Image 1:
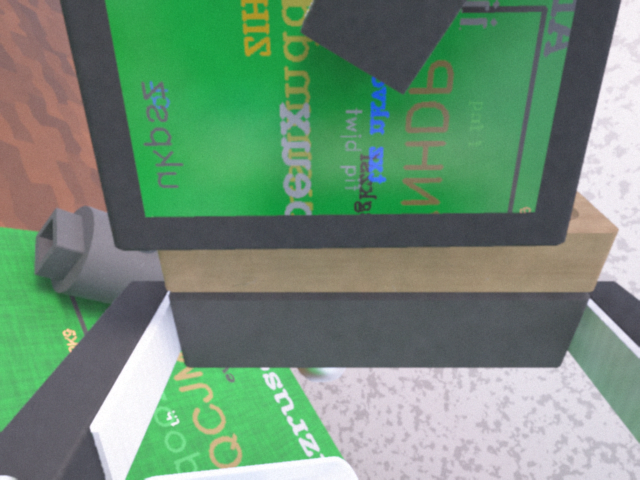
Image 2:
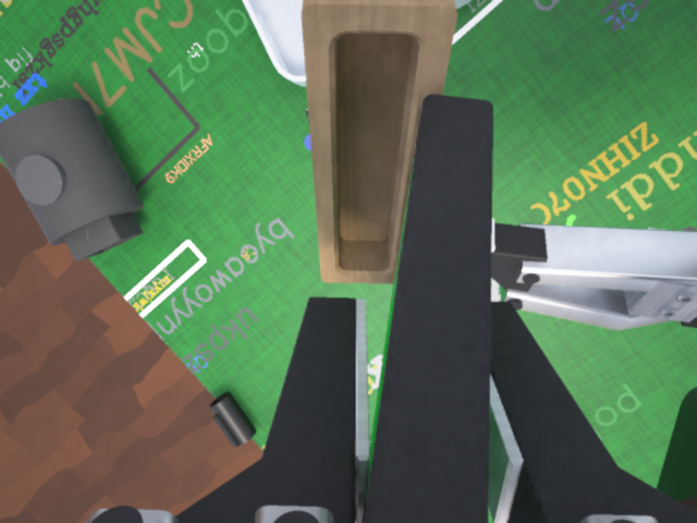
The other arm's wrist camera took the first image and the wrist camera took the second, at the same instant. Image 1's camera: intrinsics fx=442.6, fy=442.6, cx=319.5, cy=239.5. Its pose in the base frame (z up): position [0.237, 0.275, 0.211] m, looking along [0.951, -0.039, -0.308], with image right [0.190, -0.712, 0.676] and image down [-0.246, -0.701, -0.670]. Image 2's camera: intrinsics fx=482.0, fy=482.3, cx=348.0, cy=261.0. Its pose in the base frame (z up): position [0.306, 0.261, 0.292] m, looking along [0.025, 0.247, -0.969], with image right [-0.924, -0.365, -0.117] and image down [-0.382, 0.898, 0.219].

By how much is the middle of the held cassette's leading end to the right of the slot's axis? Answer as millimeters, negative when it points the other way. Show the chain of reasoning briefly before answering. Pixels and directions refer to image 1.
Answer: Leading end at (337, 234), slot at (378, 199)
Gap along the axis ≈ 1.2 mm
Pushed straight in, it lands at (337, 241)
Its miss has a component of 38.0 px to the left
Scale that way ≈ 6.51 px/mm
Offset = 38.0 / 6.51 = 5.8 mm
=> -5.8
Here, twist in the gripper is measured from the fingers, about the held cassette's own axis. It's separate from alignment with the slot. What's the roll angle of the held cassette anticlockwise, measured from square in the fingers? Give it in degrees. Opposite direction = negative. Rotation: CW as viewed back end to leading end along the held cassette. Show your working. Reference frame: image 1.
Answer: Across its leading end, its midline runs from (132, 236) to (545, 231)
Square in the fingers, that would run from (132, 236) to (545, 231)
So it's rolled about 0°
=> 0
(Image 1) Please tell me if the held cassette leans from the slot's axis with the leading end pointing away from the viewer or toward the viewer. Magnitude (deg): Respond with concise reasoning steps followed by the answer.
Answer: If it were straight, the held cassette would be seen about 58° from end-on
It's seen about 67° from end-on
Its back end leans 67 - 58 = 9° away from the viewer, so its leading end points toward the viewer
=> 9 degrees toward
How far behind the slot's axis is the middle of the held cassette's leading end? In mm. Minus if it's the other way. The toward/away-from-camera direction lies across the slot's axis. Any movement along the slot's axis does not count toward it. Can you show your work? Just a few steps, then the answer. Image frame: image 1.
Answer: Image 1: leading end at (337, 234), slot at (378, 199)
Image 2: leading end at (430, 218), slot at (368, 187)
Let g be the gap along the axis, d the offset away from image 1's camera, and s the offset to the right in image 1
s ≈ -5.8 mm
In image 1 it looks -5.2 mm out along the axis: 0.89 g + 0.46 d + 0.02 s = -5.2
In image 2 it looks 12.5 mm across the axis (right is positive): -0.99 d + 0.14 s = 12.5
Solving: g = 1.2 mm, d = -13.4 mm
=> -13.4
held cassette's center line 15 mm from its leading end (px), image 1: (338, 125)
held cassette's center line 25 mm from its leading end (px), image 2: (419, 329)
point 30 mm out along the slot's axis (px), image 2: (368, 329)
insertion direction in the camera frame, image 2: [0.02, -0.83, 0.56]
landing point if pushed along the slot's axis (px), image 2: (430, 213)
